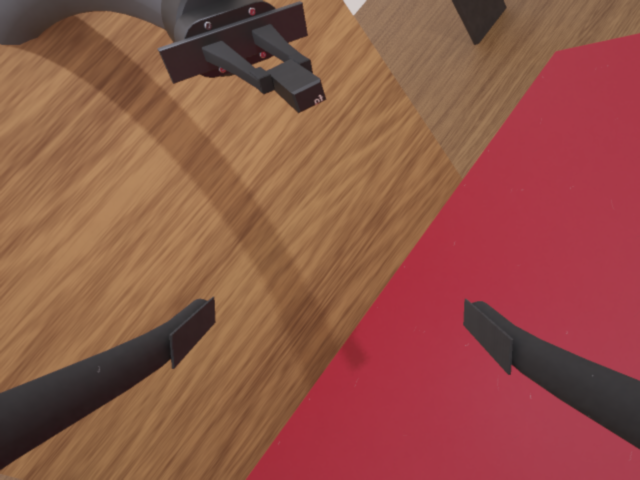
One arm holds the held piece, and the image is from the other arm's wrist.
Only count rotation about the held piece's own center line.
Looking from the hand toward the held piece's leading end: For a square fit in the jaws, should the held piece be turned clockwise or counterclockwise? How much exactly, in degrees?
6° counterclockwise

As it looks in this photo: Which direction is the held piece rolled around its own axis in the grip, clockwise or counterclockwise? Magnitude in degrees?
6° counterclockwise
